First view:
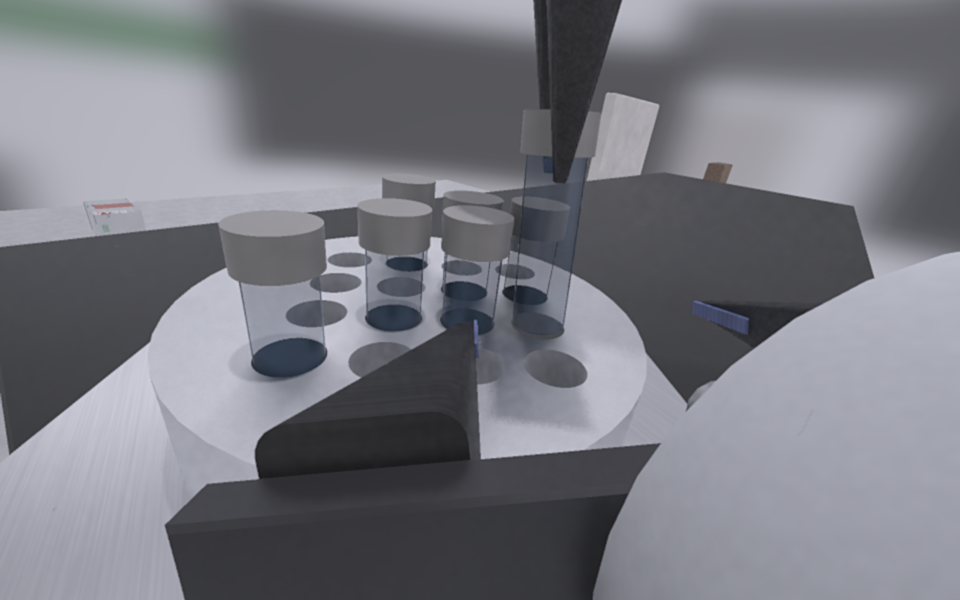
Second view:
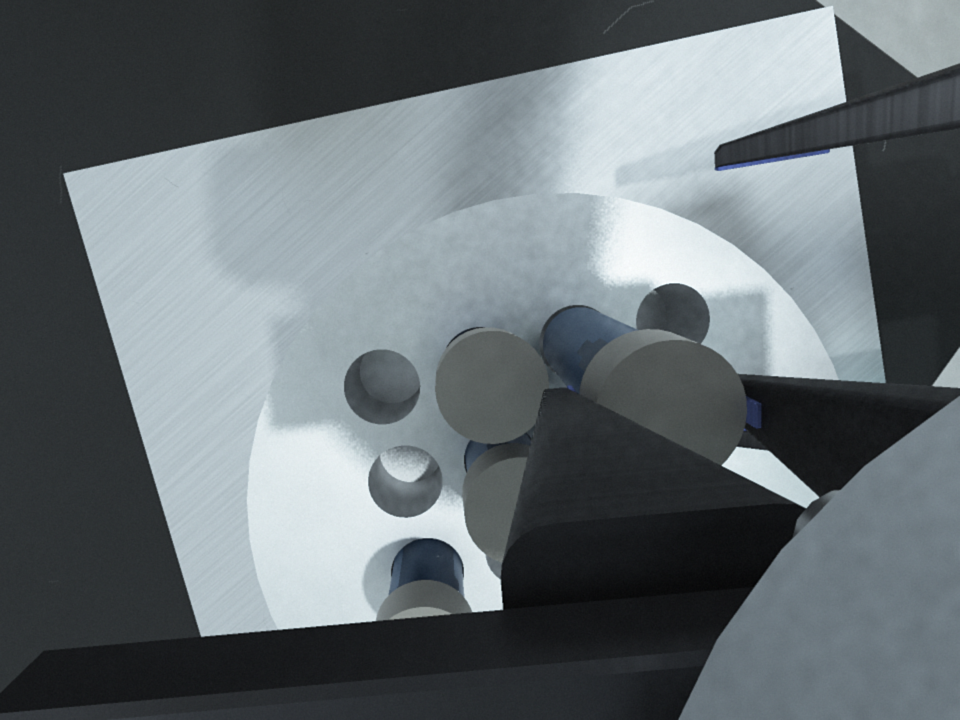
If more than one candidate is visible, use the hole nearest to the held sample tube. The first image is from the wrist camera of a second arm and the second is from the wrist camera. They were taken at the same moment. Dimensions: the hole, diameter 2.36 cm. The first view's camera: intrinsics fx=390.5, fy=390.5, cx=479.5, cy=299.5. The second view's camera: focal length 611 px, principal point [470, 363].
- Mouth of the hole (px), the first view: [537, 325]
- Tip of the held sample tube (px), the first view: [537, 323]
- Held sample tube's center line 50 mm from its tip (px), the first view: [551, 208]
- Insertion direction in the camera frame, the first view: [-0.11, 0.89, 0.44]
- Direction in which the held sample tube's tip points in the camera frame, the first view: [-0.04, 0.91, 0.40]
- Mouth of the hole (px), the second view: [576, 342]
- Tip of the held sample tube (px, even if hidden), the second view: [578, 343]
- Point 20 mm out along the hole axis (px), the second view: [592, 348]
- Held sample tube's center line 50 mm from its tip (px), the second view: [620, 376]
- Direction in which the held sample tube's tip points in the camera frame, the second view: [-0.02, -0.18, 0.98]
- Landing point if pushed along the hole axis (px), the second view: [577, 342]
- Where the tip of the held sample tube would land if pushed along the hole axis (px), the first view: [537, 325]
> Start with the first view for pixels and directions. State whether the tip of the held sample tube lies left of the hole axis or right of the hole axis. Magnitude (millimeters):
0.0 mm
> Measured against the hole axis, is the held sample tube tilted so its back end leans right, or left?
Left
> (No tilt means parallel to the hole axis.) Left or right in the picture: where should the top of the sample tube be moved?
Right
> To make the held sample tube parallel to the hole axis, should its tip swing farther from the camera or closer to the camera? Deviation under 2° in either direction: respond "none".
none
